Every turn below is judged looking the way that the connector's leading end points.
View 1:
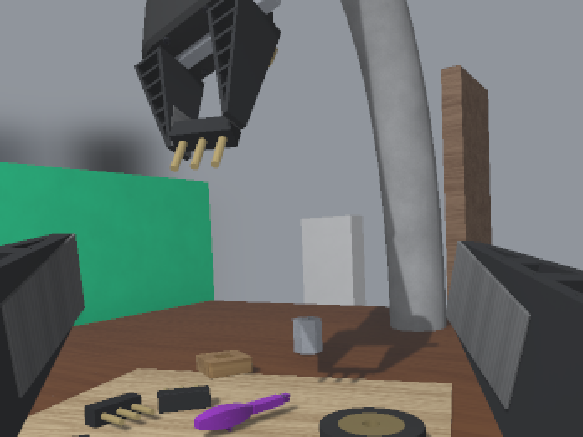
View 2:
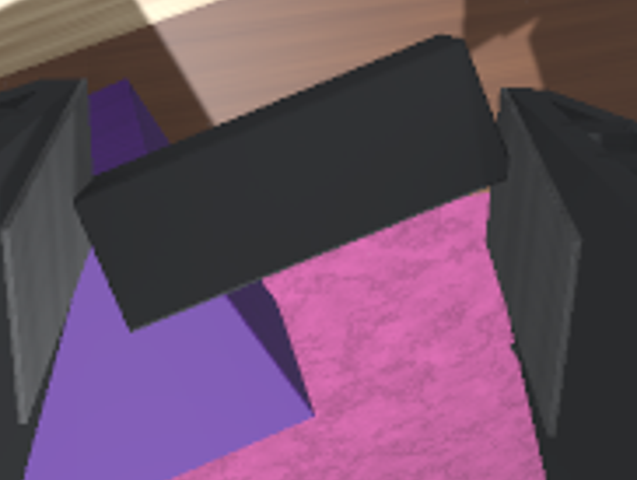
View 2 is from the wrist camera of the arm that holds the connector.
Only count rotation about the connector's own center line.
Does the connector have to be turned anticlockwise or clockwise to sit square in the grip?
Clockwise
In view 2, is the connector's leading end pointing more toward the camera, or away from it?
Away
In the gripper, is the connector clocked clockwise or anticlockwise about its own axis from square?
Anticlockwise
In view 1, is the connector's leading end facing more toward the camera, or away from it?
Toward
